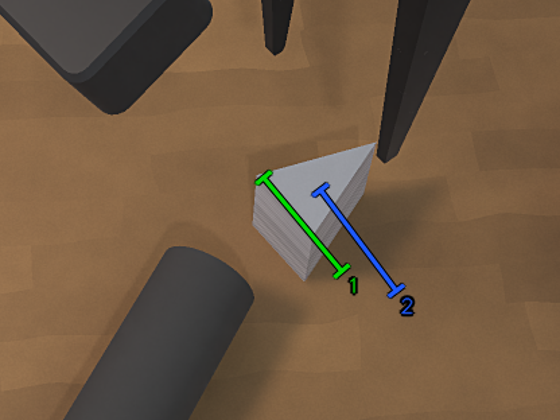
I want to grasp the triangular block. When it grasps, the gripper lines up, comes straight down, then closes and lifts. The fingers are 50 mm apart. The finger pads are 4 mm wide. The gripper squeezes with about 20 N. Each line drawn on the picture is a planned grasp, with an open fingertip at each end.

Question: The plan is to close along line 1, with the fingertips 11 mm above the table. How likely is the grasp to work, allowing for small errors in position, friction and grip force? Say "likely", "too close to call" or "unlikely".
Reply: likely
